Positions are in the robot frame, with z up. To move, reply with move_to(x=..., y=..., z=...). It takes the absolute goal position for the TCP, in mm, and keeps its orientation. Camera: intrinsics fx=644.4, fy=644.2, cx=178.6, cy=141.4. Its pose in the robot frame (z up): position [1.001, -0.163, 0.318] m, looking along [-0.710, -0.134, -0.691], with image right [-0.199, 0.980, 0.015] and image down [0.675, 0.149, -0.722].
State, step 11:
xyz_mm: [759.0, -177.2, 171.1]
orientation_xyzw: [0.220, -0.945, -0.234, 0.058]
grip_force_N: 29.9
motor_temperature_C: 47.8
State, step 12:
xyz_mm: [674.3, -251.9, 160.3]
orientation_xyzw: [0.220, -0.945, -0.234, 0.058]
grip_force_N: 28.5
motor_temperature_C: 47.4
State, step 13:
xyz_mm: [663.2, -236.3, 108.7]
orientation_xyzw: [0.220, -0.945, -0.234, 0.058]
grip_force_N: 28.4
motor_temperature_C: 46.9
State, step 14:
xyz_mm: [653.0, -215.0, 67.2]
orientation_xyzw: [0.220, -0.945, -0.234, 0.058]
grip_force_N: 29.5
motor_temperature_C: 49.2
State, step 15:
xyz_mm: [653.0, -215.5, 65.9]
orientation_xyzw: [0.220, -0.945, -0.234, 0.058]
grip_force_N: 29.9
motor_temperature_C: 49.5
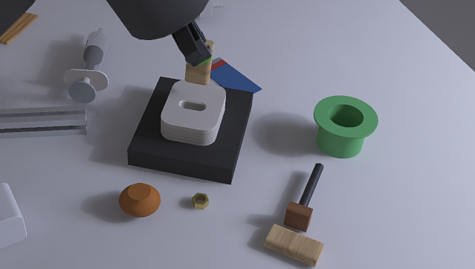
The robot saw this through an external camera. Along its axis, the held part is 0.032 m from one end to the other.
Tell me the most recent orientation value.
[0.220, -0.945, -0.234, 0.058]
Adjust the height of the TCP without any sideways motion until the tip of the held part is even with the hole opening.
move_to(x=653.0, y=-215.5, z=53.7)
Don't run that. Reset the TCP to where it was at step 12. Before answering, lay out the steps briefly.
Now at [653.0, -215.5, 65.9]
Move by [21.3, -36.4, 94.4]
x: 653.0 + 21.3 = 674.3
y: -215.5 - 36.4 = -251.9
z: 65.9 + 94.4 = 160.3
=> move_to(x=674.3, y=-251.9, z=160.3)
